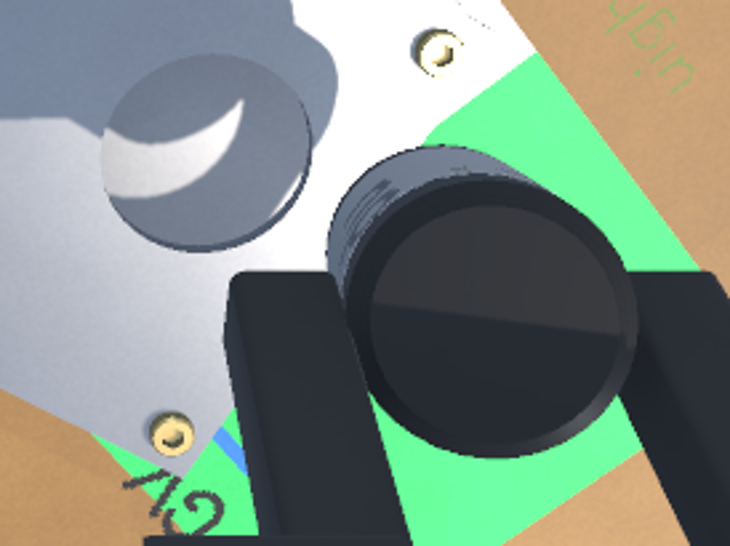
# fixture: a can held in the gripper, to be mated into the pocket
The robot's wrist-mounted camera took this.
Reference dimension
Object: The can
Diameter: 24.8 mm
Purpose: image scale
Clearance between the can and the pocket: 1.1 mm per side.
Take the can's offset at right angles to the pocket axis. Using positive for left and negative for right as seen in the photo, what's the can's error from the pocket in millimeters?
-21.2 mm

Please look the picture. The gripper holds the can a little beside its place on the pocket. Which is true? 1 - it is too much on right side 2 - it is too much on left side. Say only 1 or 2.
1

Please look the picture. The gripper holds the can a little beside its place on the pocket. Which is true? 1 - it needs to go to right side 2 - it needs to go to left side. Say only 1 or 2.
2

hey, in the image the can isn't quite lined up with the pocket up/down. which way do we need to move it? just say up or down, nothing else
up

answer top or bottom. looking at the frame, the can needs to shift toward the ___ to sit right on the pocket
top

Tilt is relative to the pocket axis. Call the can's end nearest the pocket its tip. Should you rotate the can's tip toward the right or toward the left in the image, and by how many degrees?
Toward the left, 12°

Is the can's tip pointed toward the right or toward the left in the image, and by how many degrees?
Toward the right, 12°

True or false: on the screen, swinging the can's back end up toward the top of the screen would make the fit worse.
True
